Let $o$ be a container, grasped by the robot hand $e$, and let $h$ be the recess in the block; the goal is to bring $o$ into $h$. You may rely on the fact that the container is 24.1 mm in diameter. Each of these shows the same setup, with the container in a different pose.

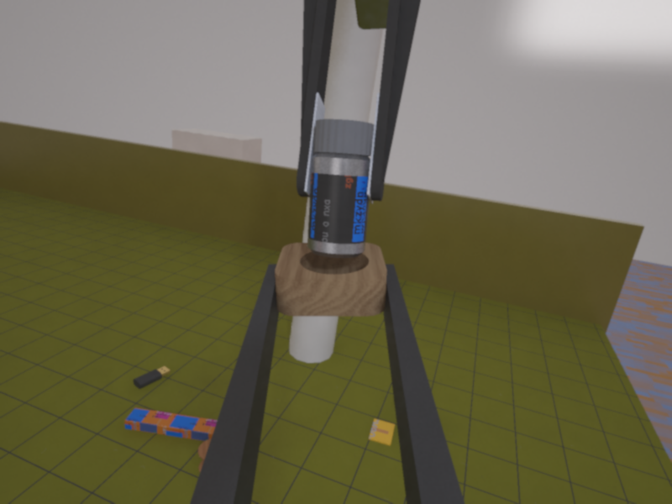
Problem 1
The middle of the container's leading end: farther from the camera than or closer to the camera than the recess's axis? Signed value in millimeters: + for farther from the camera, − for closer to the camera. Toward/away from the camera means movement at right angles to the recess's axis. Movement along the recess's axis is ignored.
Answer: +3
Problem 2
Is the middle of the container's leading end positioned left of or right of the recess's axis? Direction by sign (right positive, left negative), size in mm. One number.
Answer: +1
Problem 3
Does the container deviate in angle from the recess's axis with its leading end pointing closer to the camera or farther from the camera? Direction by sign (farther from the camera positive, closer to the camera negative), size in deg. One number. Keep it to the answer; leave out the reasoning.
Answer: -10
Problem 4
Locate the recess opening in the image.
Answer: (334, 260)
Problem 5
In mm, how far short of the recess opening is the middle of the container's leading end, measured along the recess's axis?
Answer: 2 mm

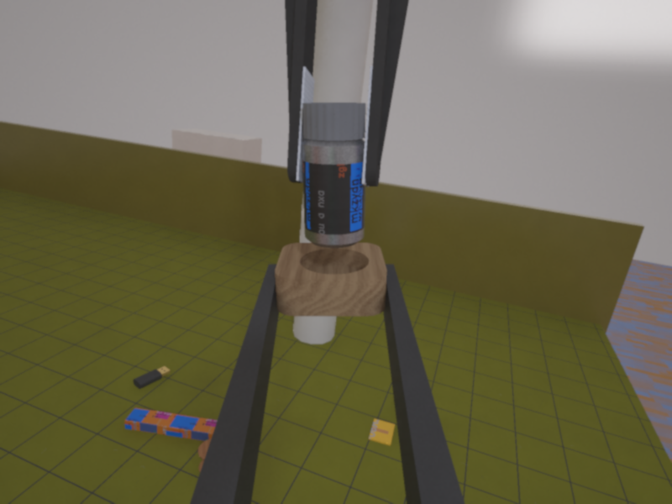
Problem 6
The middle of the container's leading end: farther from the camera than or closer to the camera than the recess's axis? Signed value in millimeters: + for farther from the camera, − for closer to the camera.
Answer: 0
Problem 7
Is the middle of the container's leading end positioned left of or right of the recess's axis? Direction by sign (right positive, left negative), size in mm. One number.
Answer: 0
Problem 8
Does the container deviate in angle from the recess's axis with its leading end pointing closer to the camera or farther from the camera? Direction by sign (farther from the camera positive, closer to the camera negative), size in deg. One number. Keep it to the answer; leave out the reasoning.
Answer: 0
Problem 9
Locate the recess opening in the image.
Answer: (334, 260)
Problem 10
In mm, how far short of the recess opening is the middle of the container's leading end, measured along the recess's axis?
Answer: 9 mm

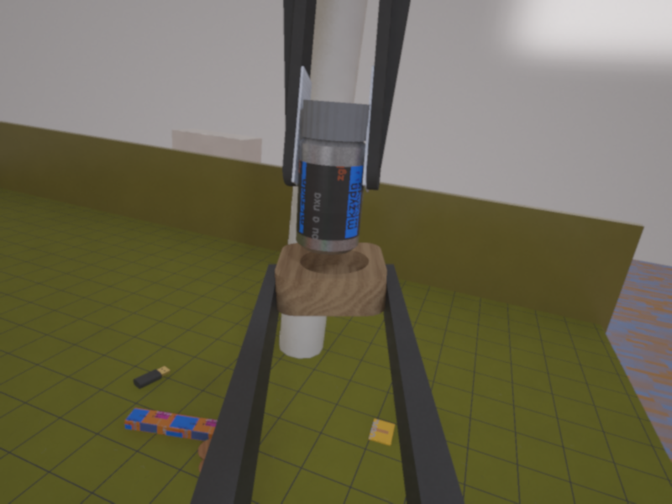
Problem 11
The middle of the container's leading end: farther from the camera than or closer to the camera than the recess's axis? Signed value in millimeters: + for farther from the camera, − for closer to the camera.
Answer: -9
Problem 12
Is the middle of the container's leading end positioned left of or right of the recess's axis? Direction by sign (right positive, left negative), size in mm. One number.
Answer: -3
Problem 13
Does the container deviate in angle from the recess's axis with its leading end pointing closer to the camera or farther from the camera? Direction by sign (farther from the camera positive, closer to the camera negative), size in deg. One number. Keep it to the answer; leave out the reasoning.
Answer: -1
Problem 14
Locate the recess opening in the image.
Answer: (334, 260)
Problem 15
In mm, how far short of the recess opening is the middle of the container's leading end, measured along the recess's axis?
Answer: 10 mm

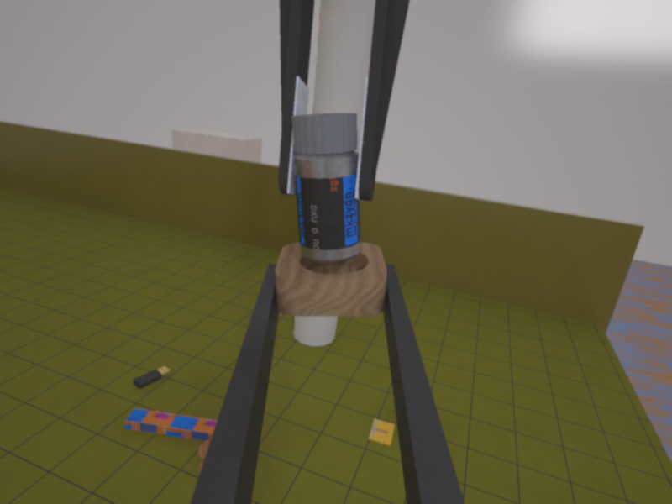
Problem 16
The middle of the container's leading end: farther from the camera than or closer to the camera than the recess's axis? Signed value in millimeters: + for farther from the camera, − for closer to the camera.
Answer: -7
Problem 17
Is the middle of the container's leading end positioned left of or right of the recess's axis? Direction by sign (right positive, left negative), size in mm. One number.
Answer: -1
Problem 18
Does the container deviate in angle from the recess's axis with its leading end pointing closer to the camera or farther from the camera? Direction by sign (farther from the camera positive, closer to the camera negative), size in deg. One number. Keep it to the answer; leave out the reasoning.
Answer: 0
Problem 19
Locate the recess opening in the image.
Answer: (334, 260)
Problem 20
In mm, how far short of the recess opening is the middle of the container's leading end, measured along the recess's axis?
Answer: 5 mm

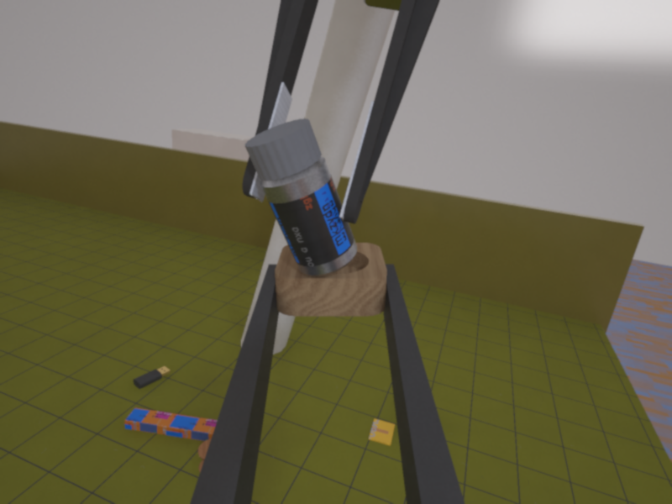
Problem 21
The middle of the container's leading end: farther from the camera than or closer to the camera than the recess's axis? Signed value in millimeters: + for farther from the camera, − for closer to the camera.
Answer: -10
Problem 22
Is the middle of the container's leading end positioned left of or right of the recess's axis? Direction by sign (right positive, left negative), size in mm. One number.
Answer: -2
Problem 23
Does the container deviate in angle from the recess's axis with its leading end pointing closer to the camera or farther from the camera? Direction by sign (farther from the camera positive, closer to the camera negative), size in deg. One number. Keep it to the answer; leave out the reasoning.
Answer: +9
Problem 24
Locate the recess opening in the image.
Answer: (334, 260)
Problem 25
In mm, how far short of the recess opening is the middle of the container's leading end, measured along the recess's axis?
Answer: 4 mm

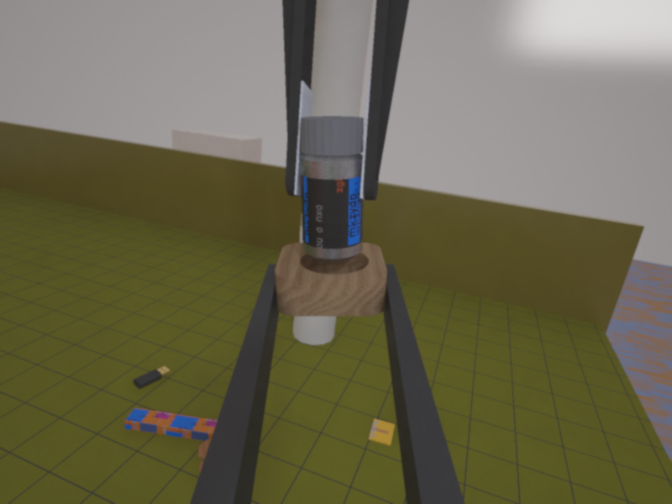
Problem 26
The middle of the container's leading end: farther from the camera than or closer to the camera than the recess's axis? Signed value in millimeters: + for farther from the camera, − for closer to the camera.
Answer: -2
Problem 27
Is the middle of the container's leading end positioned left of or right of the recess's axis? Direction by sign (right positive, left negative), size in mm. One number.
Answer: -1
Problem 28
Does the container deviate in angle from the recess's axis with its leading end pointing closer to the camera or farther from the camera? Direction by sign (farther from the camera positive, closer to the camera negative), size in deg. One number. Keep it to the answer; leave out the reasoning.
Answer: 0
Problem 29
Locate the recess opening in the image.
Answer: (334, 260)
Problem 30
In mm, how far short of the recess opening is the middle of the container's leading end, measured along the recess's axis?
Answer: 4 mm

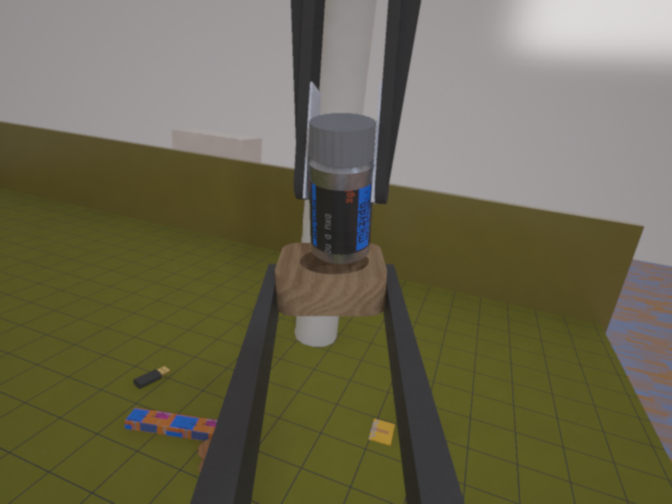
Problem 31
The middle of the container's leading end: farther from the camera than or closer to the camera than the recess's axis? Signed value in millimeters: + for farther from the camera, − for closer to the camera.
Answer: -1
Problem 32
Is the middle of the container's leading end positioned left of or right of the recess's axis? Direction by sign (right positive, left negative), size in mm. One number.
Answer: +2
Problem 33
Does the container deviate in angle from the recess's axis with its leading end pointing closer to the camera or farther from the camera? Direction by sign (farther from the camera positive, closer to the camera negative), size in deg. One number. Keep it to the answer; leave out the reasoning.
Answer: +12
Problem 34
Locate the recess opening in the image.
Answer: (334, 260)
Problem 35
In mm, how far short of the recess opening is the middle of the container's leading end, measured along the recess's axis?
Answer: 5 mm

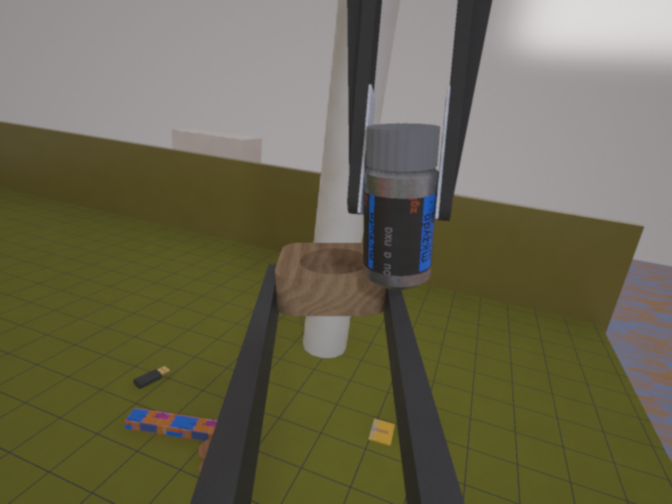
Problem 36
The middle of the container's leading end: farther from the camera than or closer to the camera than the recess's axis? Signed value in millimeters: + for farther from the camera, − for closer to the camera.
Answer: -21
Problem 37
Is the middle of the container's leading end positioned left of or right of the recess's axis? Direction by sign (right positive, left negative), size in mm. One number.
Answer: +24
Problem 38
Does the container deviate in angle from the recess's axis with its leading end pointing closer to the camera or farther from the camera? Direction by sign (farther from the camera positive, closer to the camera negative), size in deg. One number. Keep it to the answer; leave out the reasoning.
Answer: +1
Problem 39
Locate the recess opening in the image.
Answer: (334, 260)
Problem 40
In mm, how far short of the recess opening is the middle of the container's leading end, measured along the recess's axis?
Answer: 3 mm
